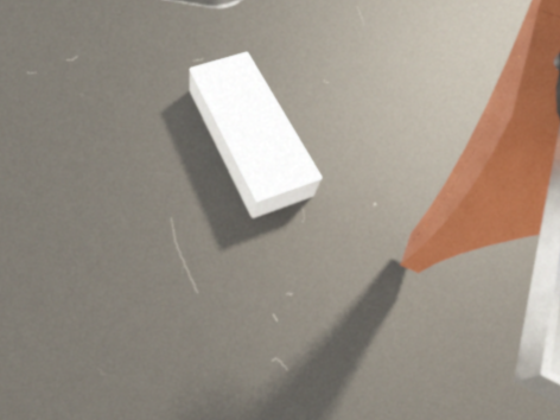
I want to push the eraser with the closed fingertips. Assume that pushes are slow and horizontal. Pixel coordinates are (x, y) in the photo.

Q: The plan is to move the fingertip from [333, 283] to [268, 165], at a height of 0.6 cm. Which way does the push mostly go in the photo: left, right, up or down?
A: up

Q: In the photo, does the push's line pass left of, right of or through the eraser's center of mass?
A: Through it

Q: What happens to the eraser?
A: It slides along with almost no turn.
